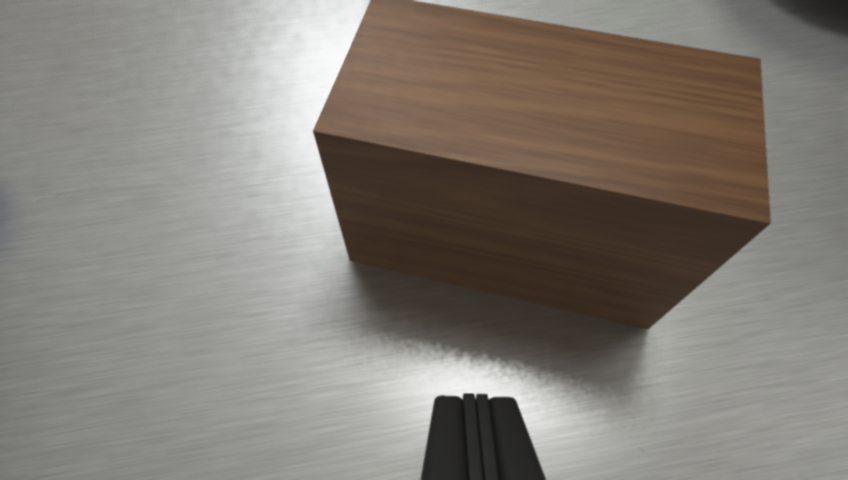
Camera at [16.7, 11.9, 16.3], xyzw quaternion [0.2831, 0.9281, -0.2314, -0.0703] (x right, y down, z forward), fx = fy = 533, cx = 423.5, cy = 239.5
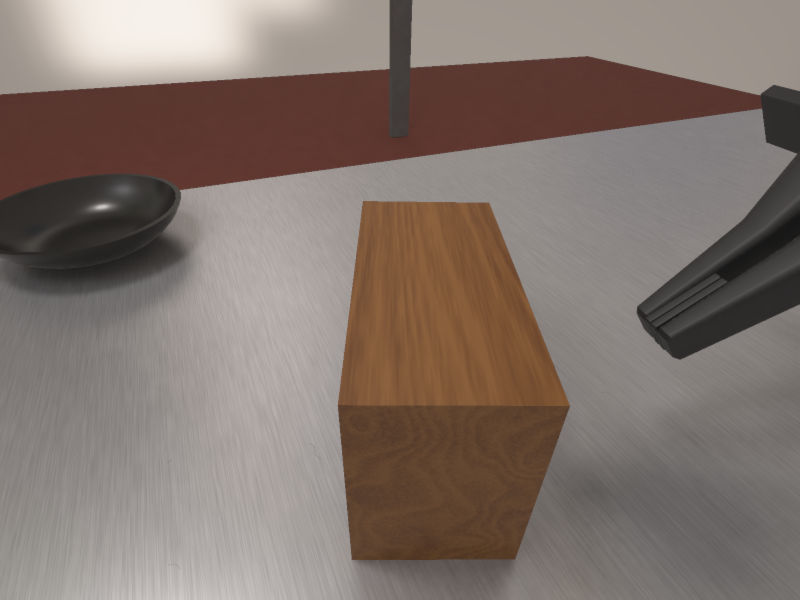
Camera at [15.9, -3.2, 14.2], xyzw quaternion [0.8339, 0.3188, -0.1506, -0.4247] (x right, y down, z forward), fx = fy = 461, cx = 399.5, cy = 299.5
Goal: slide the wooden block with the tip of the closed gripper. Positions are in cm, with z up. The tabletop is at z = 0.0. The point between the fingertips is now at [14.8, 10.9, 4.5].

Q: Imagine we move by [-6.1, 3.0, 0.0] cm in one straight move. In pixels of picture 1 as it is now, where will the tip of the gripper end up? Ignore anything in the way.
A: [776, 374]

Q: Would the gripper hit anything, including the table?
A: No.

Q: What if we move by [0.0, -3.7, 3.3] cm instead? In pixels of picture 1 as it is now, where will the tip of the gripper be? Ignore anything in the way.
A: [368, 214]
